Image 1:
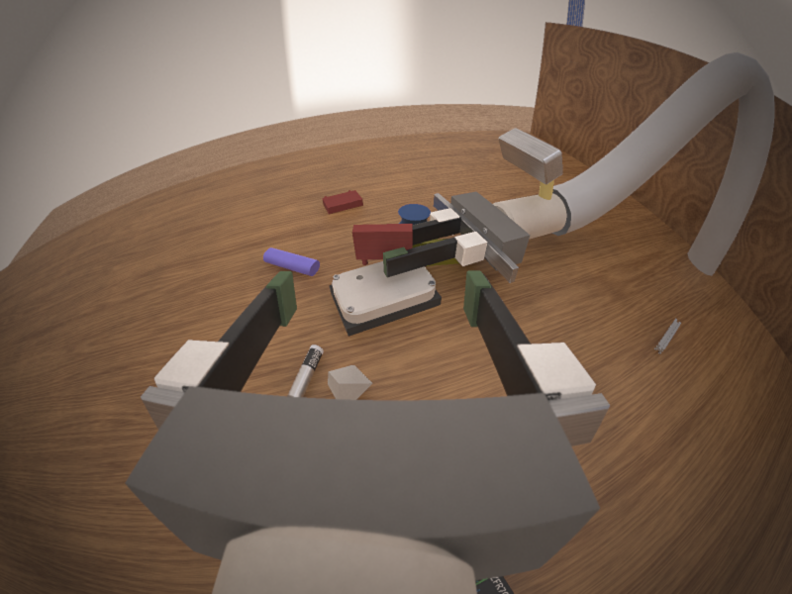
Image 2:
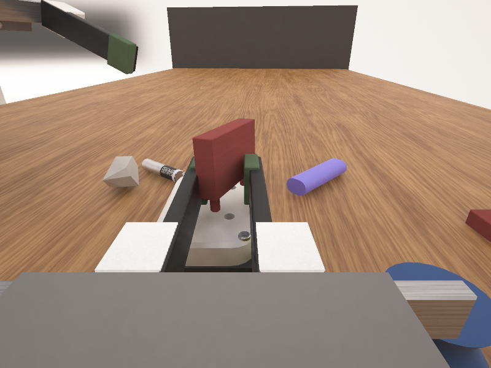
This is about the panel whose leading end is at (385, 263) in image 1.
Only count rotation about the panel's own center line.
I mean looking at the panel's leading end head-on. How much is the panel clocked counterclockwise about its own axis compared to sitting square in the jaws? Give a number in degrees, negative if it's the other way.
25
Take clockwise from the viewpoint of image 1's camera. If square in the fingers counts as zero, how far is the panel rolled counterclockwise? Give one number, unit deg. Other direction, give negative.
-25
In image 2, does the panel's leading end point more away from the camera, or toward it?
Away
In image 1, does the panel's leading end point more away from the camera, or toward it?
Away
